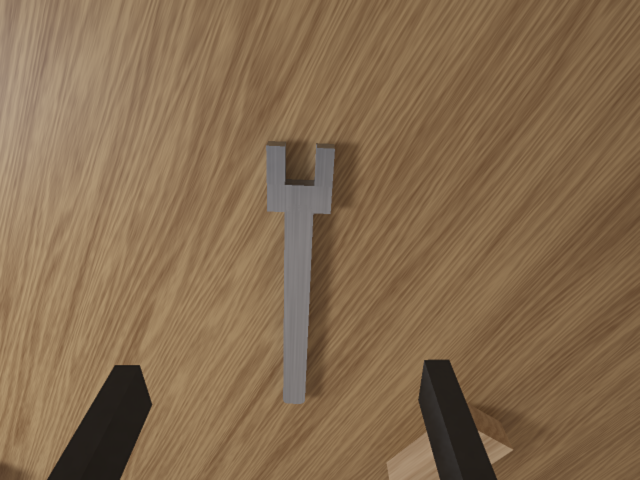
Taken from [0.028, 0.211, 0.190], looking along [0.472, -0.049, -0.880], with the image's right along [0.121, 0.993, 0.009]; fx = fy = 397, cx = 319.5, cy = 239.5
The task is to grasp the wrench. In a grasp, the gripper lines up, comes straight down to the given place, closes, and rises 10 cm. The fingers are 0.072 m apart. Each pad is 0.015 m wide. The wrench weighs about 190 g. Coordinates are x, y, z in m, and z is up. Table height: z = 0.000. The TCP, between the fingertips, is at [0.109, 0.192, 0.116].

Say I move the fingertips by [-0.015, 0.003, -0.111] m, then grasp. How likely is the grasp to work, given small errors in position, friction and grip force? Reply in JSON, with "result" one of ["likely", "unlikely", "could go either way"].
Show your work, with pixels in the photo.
Open fingertips: [228, 182] and [374, 179]
Their height above the table: 0.004 m
Way in: clear.
The fingers overlap it by 0.004 m from their tips.
Width at the pads: 0.032 m
Once gripped, the pads press on it head-on.
Weight: about 190 g
Center of mass: [297, 282], 0.060 m horizontally from the middle of where it's gripped
The pads can hold that.
Answer: {"result": "likely"}

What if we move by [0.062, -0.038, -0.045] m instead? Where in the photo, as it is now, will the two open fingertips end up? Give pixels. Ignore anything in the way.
[146, 409] and [309, 407]

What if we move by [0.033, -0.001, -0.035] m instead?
[206, 372] and [395, 369]
